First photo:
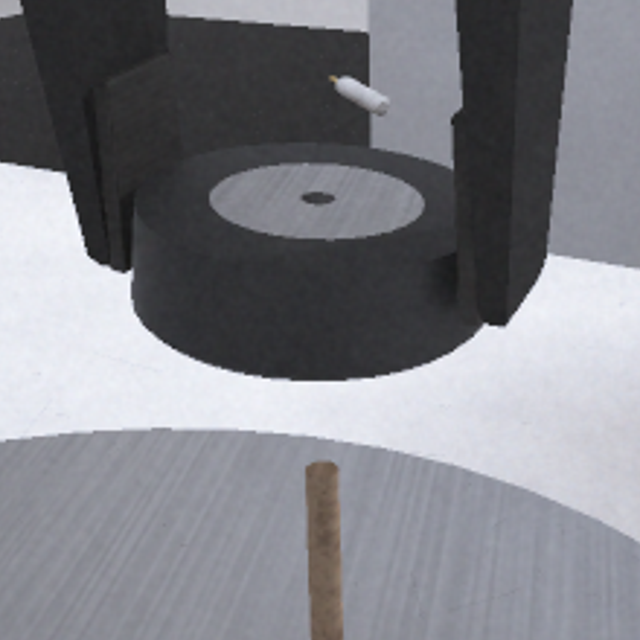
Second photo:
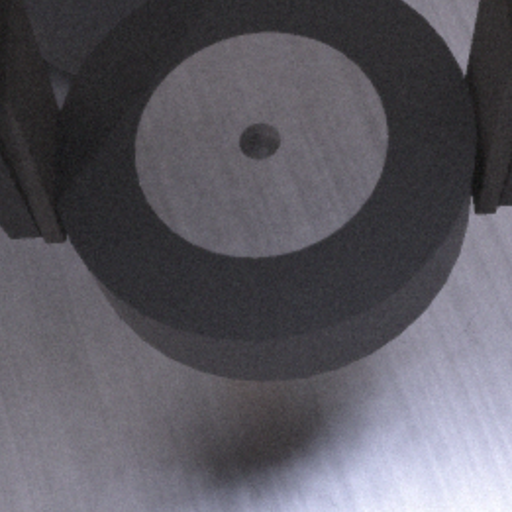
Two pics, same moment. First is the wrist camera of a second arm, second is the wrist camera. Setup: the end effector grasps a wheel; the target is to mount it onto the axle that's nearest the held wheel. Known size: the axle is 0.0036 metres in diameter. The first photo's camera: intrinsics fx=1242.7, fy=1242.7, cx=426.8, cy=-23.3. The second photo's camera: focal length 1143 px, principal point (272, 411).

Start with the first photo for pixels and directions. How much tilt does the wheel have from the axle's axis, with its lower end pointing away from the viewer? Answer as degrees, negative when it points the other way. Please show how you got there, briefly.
Lower end at (312, 297)
10 mm back along its center line: (317, 213)
If it were straight, that would be at (310, 212)
The difference has a component of 1.1 px toward the viewer
At about 2.94 px/mm, that's 1.1 / 2.94 = 0.4 mm
Its top leans asin(0.4 / 10) = 2° that way, so its lower end points away from the viewer
So: 2
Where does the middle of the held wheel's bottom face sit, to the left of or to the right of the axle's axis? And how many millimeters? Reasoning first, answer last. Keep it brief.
Lower end at (312, 297), axle at (321, 469)
Gap along the axis ≈ 16.1 mm
Pushed straight on, it lands at (317, 431)
Its miss has a component of 3.6 px to the left
Scale that way ≈ 9.05 px/mm
Offset = 3.6 / 9.05 = 0.4 mm
So: 0.4 mm left
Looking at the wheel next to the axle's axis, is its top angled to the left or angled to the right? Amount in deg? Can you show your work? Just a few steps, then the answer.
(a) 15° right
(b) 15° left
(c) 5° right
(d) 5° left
Lower end at (312, 297)
10 mm back along its center line: (317, 213)
If it were straight, that would be at (310, 212)
The difference has a component of 6.8 px to the right
At about 9.03 px/mm, that's 6.8 / 9.03 = 0.8 mm
Its top leans asin(0.8 / 10) = 5° that way, so its lower end points to the left
So: c
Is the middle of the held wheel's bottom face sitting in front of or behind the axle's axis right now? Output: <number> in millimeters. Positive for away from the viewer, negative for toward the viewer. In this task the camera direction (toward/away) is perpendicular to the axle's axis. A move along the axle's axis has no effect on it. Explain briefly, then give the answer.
The first photo: lower end at (312, 297), axle at (321, 469)
The second photo: lower end at (273, 201), axle at (238, 216)
Let g be the gap along the axis, d the offset away from the first photo's camera, and s the offset to the right in the first photo
s ≈ -0.4 mm
In the first photo it looks 18.1 mm out along the axis: 0.87 g + 0.49 d = 18.1
In the second photo it looks 1.1 mm out along the axis: 0.47 g - 0.8 d - 0.37 s = 1.1
Solving: g = 16.1 mm, d = 8.3 mm
So: 8.3
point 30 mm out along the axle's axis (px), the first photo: (313, 201)
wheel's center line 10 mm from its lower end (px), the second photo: (262, 150)
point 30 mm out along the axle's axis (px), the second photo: (219, 63)
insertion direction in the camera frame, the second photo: [0.03, 0.31, 0.95]
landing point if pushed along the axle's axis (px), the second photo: (277, 268)
